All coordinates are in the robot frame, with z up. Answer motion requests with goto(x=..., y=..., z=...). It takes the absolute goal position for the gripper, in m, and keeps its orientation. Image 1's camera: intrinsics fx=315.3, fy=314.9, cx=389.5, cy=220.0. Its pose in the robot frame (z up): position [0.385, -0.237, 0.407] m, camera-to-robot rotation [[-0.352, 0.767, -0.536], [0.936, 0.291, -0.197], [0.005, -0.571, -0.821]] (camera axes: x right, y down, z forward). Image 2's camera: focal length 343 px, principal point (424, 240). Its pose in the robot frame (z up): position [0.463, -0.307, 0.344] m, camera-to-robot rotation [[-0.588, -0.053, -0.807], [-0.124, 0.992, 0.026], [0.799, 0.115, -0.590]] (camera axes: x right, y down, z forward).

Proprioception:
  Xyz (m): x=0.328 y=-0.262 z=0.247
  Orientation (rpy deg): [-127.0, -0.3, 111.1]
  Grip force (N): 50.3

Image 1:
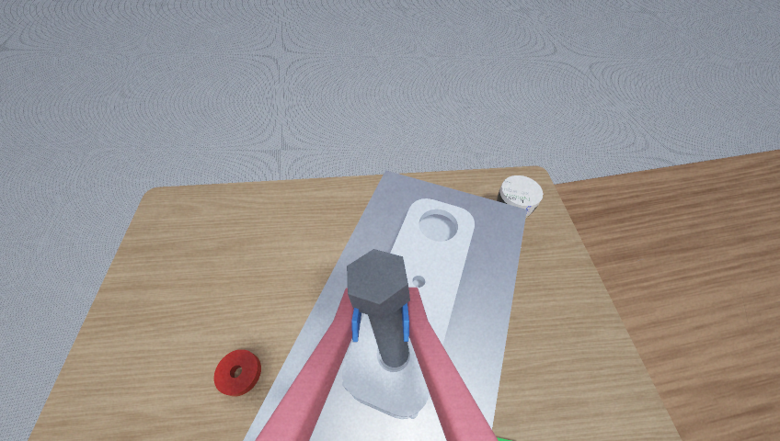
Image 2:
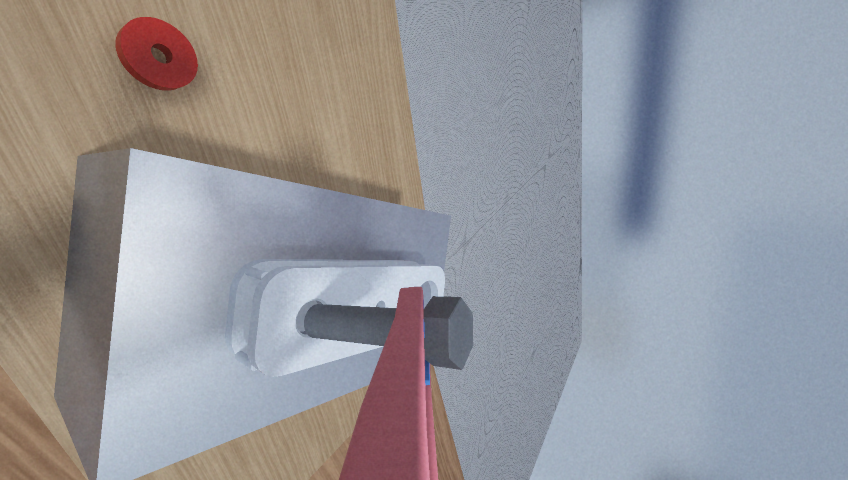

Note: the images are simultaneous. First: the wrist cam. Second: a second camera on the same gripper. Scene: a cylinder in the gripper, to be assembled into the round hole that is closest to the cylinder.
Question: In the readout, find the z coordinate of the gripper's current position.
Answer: 0.247
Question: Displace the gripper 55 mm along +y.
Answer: goto(x=0.328, y=-0.207, z=0.247)
